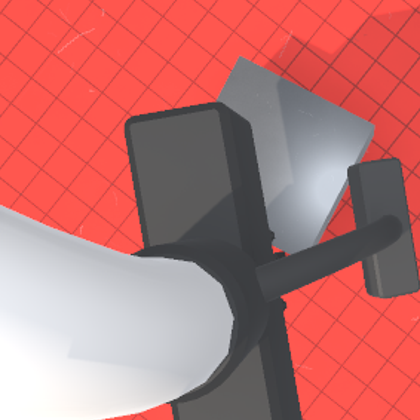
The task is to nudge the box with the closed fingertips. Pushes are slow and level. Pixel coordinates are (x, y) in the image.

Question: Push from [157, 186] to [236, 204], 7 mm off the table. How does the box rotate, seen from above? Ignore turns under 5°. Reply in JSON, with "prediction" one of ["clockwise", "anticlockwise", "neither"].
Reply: {"prediction": "anticlockwise"}
